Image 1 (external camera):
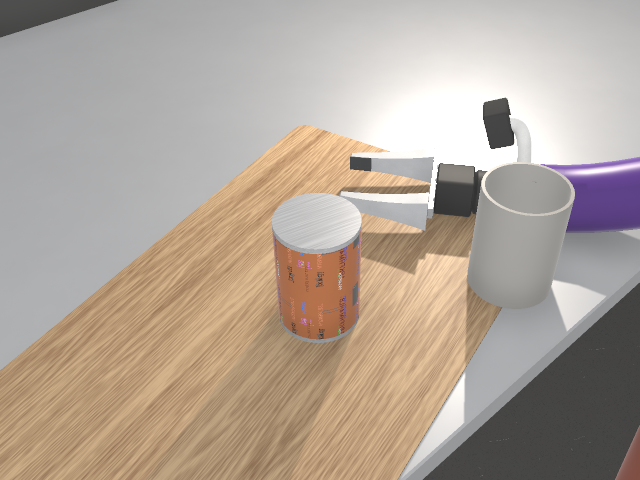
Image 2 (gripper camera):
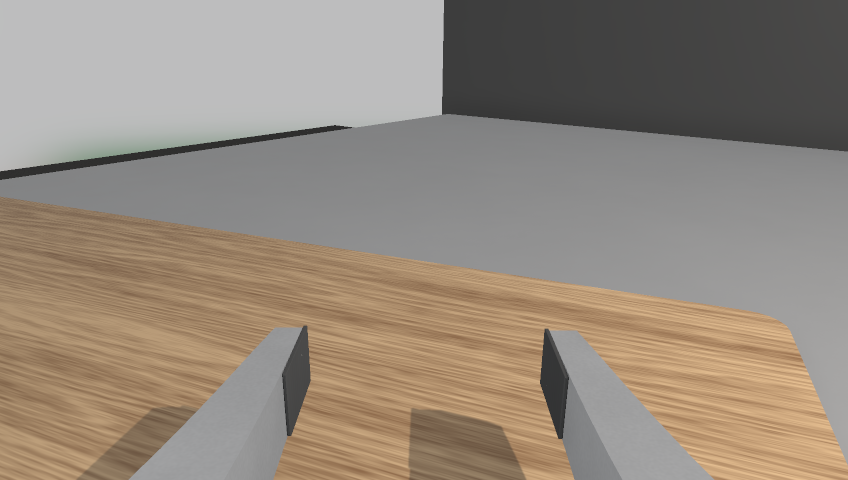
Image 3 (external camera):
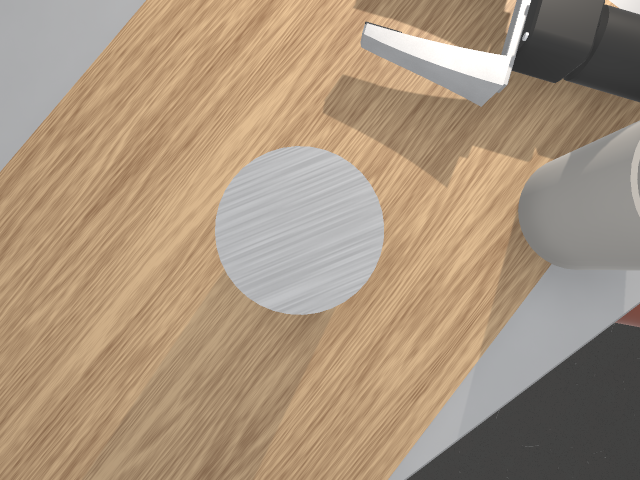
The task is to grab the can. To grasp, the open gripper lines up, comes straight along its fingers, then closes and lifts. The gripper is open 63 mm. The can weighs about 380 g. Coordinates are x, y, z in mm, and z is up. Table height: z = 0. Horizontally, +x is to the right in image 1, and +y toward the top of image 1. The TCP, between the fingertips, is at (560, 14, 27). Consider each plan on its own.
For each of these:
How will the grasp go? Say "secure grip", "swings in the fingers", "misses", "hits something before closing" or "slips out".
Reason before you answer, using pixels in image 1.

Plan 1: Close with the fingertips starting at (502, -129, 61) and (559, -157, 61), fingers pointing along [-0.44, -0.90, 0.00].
Open fingertips: (285, 242) and (349, 262)
Their height above the table: 61 mm
Way in: a finger hits the can at (356, 260).
Answer: hits something before closing

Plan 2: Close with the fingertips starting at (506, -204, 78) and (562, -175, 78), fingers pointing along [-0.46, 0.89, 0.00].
Open fingertips: (285, 286) and (353, 261)
Their height above the table: 78 mm
Way in: a finger hits the can at (355, 255).
Answer: hits something before closing
